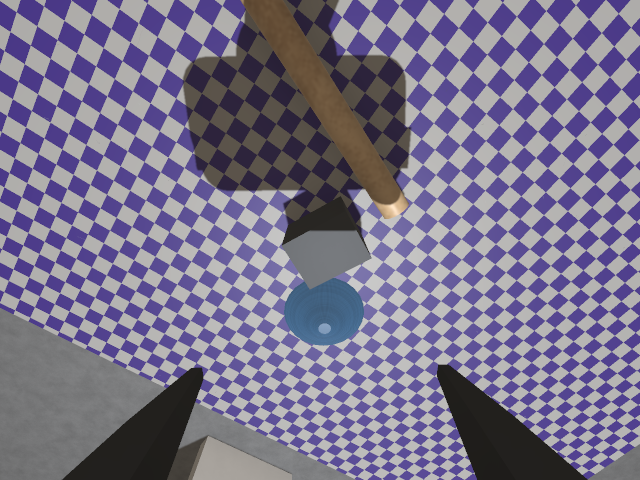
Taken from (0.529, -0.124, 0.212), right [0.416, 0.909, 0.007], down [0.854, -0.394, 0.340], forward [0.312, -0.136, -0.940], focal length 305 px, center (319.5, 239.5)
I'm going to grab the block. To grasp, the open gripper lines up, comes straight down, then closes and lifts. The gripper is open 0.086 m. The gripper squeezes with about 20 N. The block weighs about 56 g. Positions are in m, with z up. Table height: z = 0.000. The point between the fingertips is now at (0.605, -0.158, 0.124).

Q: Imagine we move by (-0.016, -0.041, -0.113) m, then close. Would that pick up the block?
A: No.
